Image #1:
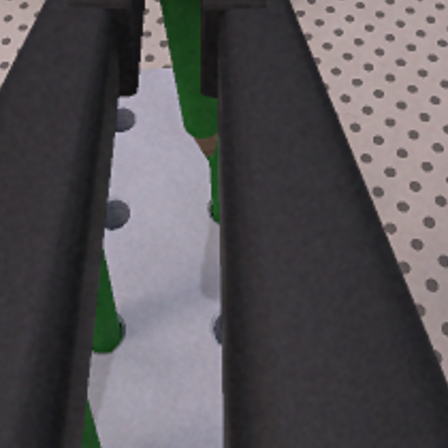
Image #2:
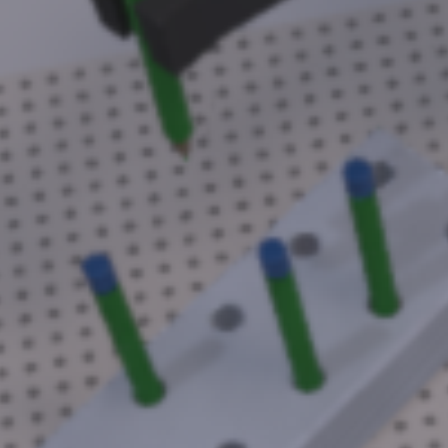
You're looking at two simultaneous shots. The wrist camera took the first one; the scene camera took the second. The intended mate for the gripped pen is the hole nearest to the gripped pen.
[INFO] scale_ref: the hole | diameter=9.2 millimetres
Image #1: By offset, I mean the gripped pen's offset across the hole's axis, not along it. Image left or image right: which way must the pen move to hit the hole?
Image right
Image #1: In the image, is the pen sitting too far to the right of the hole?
No
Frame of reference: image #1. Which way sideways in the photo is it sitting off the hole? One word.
left
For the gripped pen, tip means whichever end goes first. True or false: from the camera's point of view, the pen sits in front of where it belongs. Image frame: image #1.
True
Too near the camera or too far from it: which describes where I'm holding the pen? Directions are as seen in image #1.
Too near the camera.
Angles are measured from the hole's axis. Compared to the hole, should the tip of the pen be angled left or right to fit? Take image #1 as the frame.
Left.
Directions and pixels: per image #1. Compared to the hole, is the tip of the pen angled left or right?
Right.
